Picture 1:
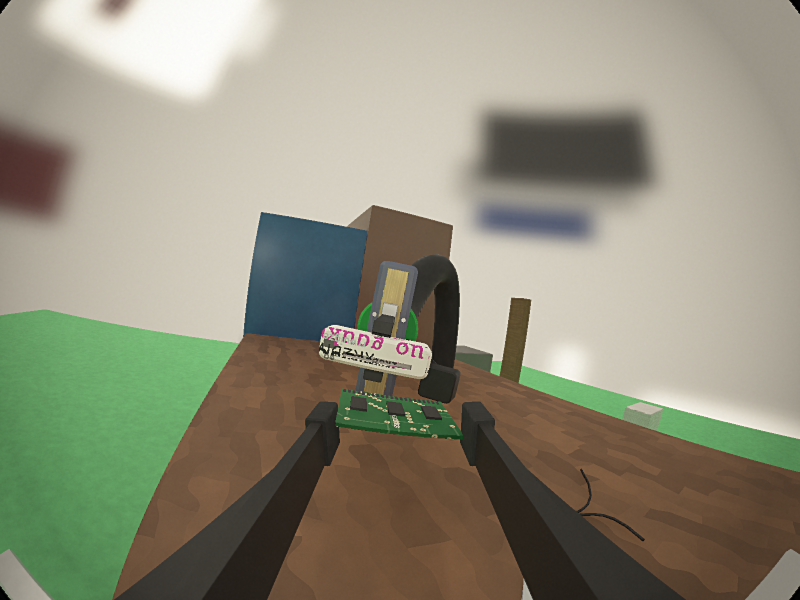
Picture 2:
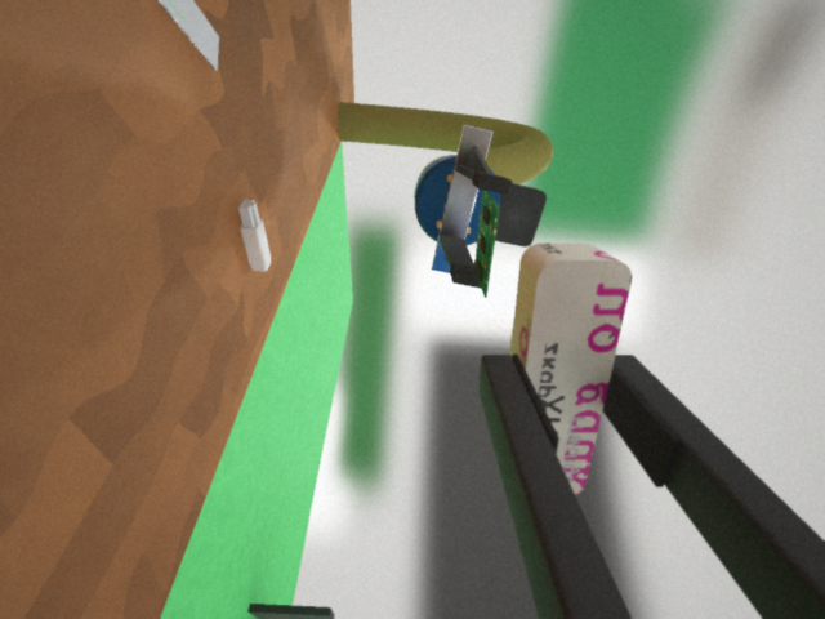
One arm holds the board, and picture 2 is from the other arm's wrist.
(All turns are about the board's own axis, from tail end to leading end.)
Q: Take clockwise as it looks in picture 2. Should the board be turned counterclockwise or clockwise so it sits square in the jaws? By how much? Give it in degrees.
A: 10° clockwise
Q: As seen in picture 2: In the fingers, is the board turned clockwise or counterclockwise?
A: Counterclockwise
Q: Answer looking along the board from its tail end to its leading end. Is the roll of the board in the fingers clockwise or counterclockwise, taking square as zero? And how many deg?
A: 10° clockwise
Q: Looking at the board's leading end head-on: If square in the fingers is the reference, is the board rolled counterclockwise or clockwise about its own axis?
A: Counterclockwise
